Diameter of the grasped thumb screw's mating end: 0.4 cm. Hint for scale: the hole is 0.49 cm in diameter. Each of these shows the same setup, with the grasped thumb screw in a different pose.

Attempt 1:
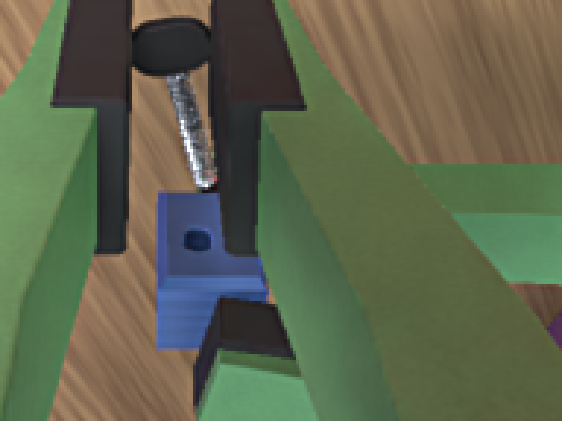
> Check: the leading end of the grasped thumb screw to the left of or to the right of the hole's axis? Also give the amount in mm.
right, 0.7 mm

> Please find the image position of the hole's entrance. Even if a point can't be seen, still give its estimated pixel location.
[197, 238]

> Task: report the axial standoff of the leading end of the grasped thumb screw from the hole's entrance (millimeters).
20.1 mm

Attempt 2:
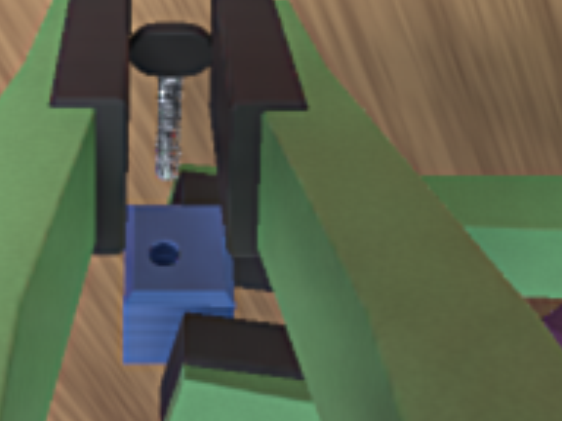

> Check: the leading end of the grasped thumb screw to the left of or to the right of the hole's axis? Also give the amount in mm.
0.0 mm

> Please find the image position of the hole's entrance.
[164, 253]

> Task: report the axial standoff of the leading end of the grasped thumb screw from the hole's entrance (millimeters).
19.7 mm

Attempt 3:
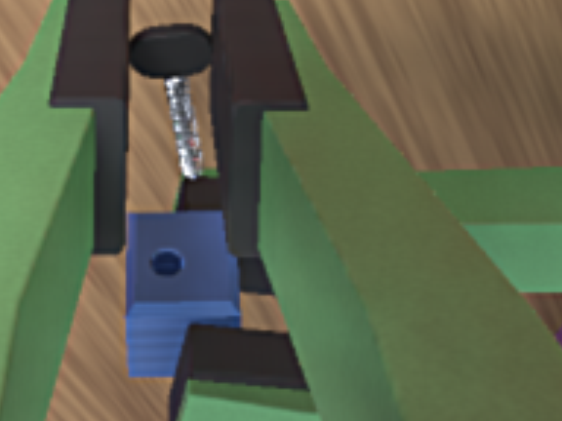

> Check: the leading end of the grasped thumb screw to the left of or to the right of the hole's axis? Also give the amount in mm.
right, 4.6 mm

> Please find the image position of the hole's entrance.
[167, 262]

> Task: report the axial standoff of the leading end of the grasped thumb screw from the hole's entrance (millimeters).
14.7 mm

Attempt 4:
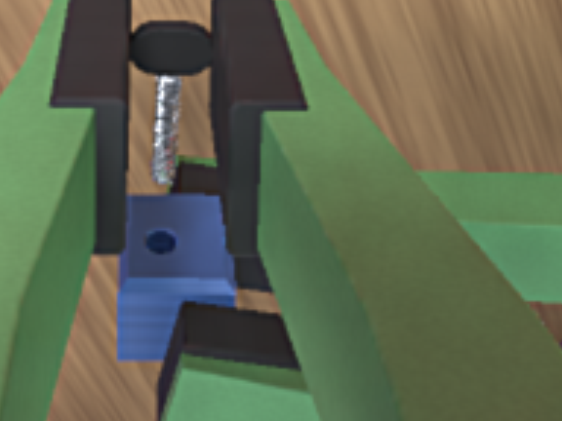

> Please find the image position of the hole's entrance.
[161, 240]

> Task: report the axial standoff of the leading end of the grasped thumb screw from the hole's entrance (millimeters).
9.9 mm

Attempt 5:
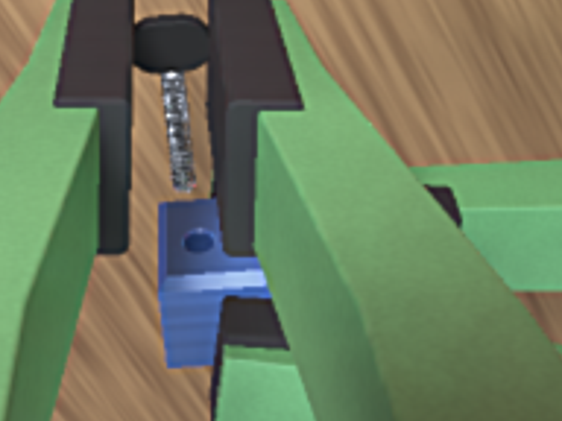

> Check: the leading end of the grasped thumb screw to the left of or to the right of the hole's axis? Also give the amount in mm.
left, 1.4 mm

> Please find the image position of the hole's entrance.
[198, 240]

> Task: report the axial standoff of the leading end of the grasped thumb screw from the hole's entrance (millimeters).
10.7 mm

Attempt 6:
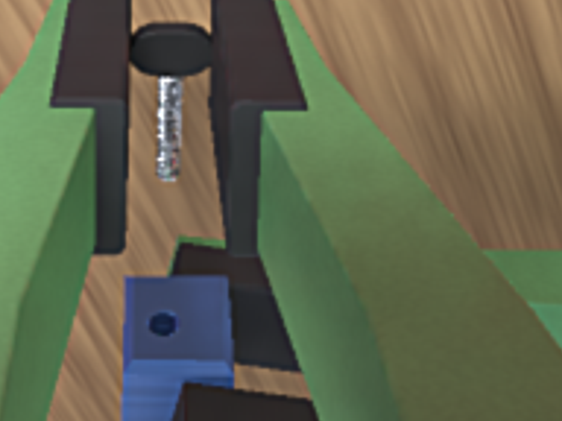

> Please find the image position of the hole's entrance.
[163, 322]

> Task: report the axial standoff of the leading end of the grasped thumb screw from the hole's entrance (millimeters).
30.1 mm

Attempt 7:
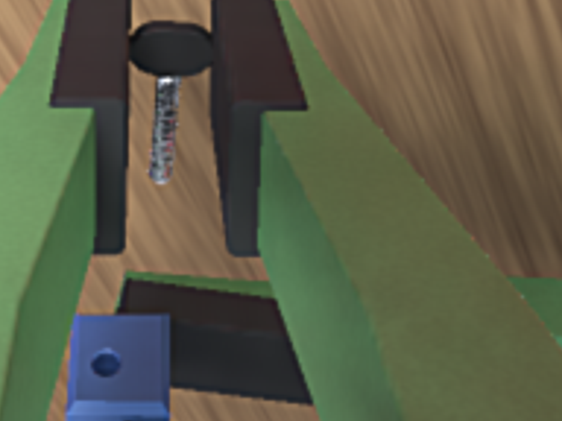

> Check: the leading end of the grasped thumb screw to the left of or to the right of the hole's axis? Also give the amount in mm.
right, 8.9 mm

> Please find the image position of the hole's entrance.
[106, 363]

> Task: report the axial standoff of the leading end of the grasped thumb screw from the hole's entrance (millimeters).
48.8 mm

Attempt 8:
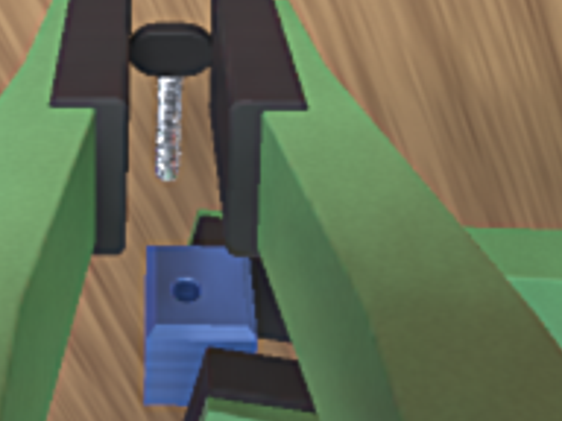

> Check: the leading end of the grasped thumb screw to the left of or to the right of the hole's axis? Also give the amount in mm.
left, 4.1 mm

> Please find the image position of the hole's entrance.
[186, 289]

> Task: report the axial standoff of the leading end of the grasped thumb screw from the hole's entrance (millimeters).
26.3 mm
